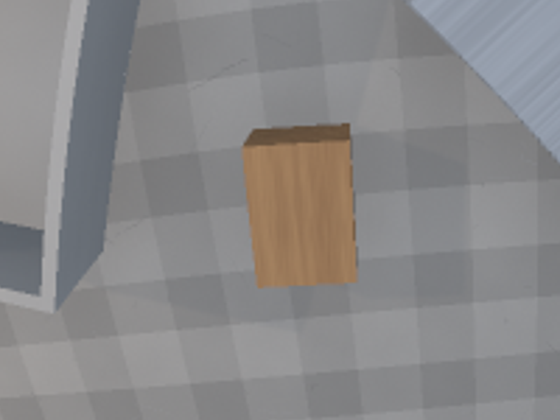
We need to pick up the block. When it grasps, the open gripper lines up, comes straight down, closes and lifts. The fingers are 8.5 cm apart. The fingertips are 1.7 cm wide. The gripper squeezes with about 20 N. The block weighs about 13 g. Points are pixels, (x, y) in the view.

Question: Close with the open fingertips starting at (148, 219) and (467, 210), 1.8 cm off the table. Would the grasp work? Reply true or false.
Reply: true
